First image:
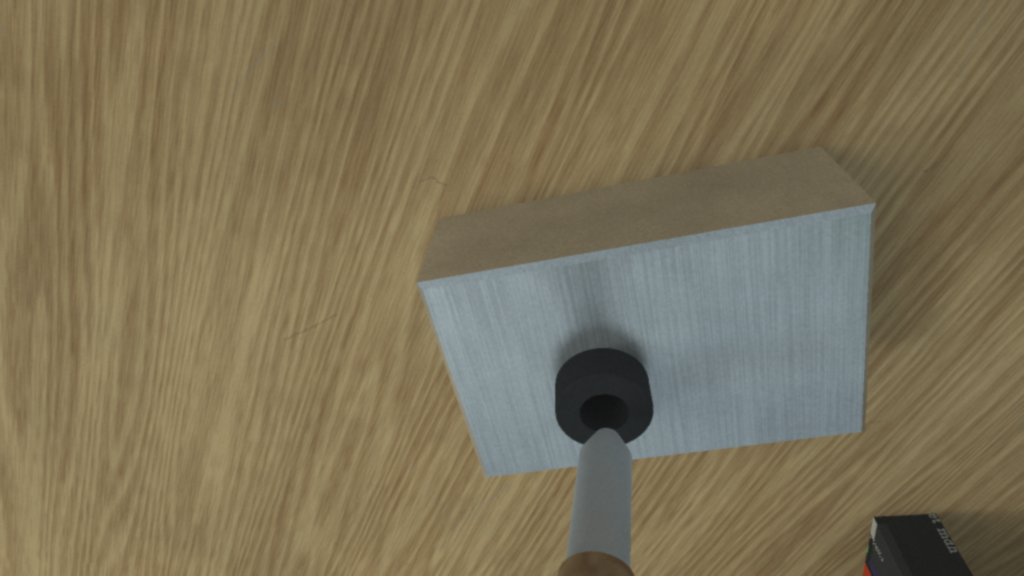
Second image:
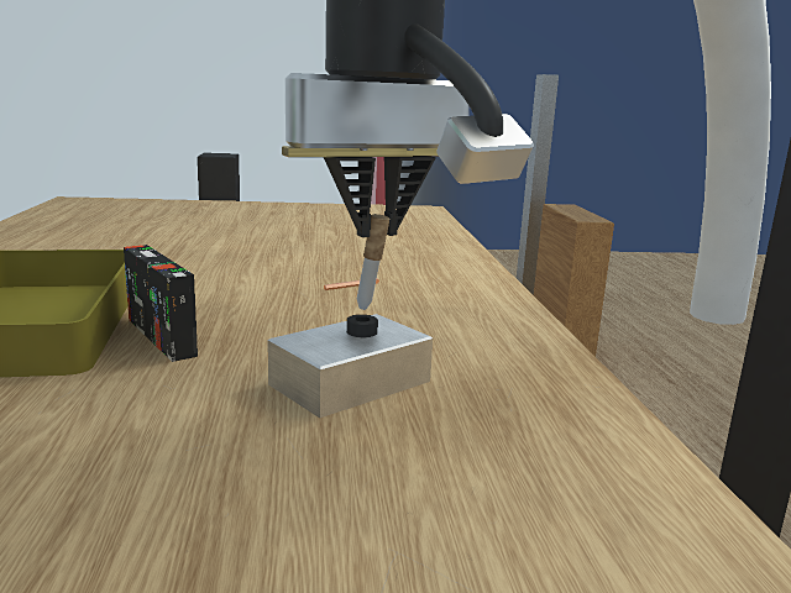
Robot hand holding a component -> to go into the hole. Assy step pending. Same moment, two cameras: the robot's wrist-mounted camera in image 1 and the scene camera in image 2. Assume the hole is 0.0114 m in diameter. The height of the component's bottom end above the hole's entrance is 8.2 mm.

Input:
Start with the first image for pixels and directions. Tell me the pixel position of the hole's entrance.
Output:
(604, 413)
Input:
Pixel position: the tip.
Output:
(606, 438)
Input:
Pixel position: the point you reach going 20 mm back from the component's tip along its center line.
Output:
(602, 502)
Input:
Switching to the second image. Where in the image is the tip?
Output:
(362, 308)
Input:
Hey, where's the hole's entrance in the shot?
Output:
(362, 319)
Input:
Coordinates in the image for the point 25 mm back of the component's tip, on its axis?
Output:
(369, 275)
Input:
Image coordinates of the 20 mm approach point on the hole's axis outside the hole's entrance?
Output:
(363, 292)
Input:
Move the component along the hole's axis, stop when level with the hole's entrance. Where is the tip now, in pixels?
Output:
(362, 319)
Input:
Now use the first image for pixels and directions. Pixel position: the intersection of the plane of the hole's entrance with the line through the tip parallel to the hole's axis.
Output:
(604, 413)
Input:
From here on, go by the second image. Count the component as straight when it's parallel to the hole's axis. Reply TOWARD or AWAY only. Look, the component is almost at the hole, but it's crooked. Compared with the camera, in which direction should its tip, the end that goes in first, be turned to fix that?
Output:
TOWARD
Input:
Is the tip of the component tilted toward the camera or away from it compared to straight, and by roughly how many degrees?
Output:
Away from the camera, 2°
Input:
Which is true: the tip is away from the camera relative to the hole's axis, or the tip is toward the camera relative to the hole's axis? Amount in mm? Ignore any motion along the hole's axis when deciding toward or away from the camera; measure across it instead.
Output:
toward, 0.1 mm
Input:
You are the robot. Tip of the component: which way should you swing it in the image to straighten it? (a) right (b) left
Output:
a
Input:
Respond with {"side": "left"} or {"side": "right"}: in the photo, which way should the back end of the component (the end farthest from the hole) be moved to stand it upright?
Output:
{"side": "left"}
